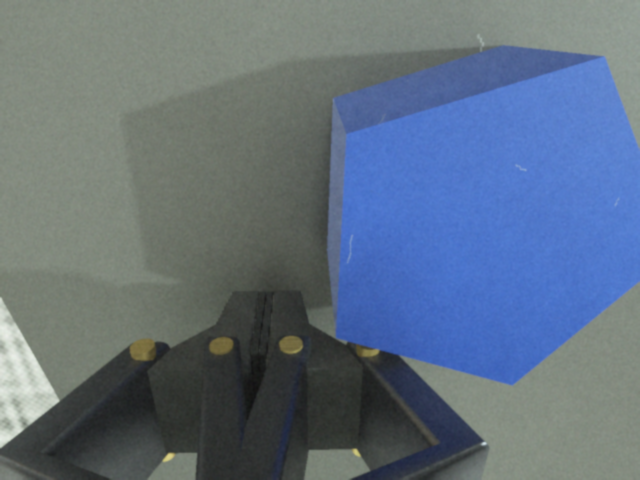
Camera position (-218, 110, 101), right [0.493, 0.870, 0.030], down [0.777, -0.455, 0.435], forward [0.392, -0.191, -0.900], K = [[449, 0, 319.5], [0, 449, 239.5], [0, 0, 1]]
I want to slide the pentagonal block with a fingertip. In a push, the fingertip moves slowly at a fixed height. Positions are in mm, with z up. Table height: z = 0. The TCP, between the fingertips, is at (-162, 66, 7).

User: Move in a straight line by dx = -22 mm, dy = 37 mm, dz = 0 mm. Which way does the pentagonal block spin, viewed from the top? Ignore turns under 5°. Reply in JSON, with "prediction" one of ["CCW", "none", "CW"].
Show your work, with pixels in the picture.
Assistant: The push goes from (268, 328) to (357, 187).
In the picture, it goes mostly up.
The center of mass is at (460, 209). Projected to the push's height, it's at (445, 191).
The push's line passes left of the center of mass.
Pushing up, left of the center of mass, turns it clockwise.
Answer: {"prediction": "CW"}
